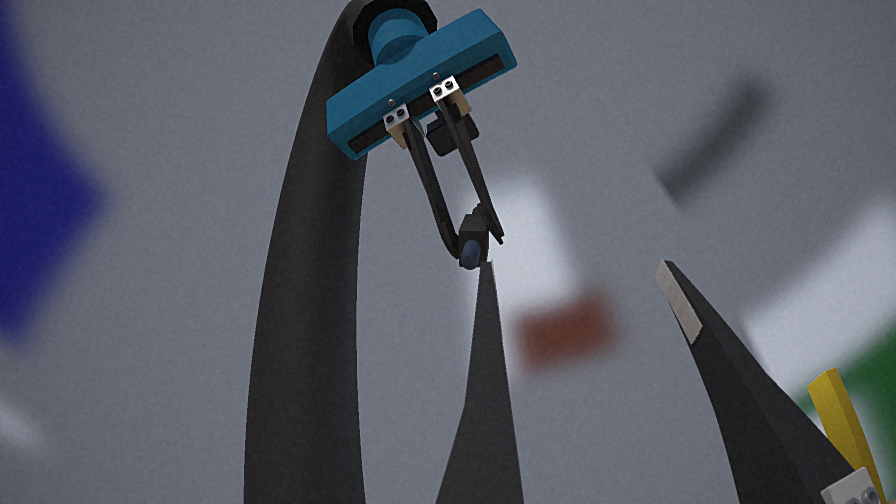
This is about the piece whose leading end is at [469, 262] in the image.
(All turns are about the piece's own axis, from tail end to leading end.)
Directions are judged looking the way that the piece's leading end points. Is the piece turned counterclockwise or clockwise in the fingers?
Counterclockwise

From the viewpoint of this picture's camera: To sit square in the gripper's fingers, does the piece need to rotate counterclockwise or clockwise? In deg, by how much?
Counterclockwise, 28°

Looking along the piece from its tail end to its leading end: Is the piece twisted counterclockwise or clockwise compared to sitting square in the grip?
Counterclockwise
